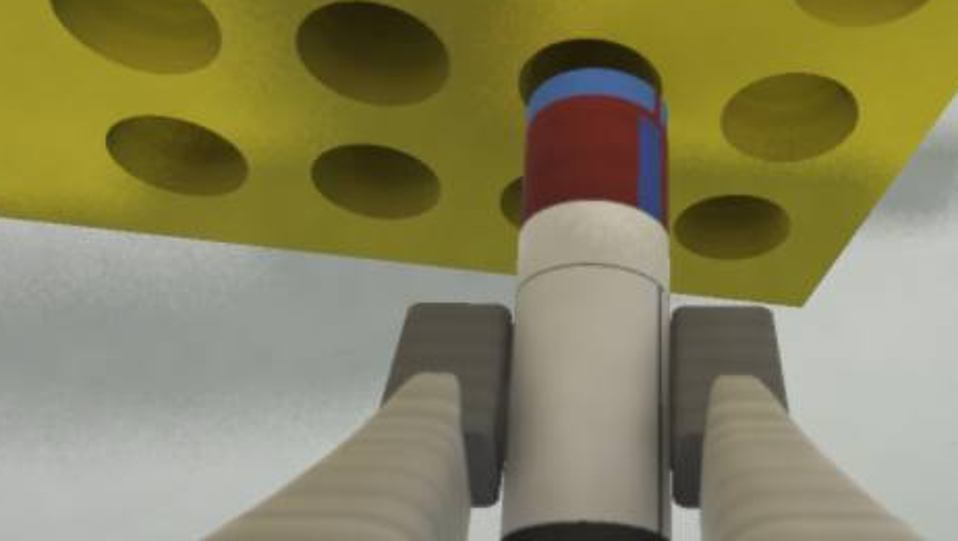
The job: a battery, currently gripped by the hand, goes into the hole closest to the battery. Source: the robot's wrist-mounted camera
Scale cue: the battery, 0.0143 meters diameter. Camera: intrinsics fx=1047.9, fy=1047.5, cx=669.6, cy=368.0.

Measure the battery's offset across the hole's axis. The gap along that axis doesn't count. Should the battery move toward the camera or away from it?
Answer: toward

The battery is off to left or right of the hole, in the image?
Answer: Right

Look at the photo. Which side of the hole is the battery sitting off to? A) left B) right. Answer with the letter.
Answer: B

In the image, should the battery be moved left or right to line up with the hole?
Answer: Left
